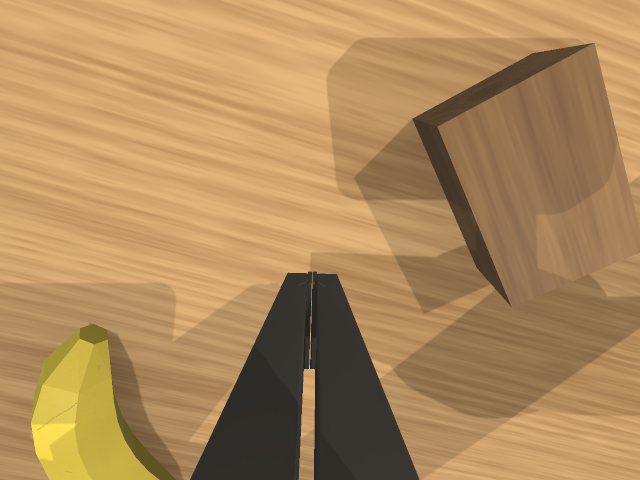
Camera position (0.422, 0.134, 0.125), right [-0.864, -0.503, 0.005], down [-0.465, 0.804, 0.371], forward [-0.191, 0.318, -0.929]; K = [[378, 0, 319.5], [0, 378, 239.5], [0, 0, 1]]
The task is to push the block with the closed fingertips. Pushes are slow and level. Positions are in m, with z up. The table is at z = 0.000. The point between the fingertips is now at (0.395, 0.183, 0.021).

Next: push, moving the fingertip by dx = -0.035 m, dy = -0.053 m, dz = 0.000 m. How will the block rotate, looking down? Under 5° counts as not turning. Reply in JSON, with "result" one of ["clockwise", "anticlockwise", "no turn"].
{"result": "no turn"}
